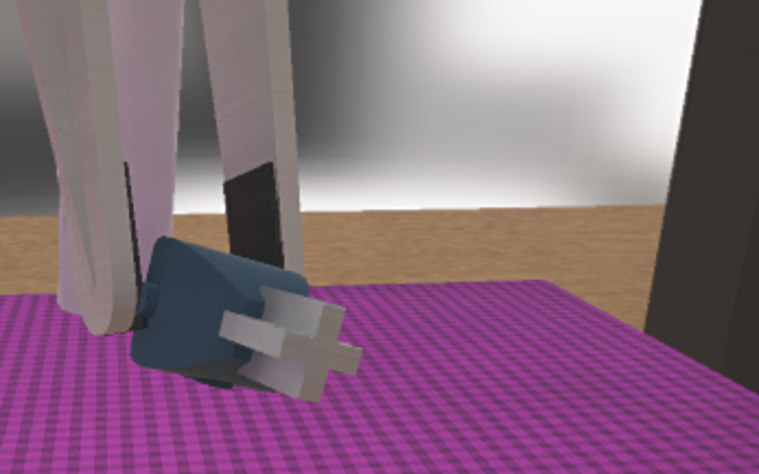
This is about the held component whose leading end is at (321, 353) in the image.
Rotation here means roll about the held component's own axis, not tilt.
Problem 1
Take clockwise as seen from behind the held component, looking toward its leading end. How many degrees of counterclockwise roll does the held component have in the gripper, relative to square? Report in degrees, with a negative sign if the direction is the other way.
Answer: 16
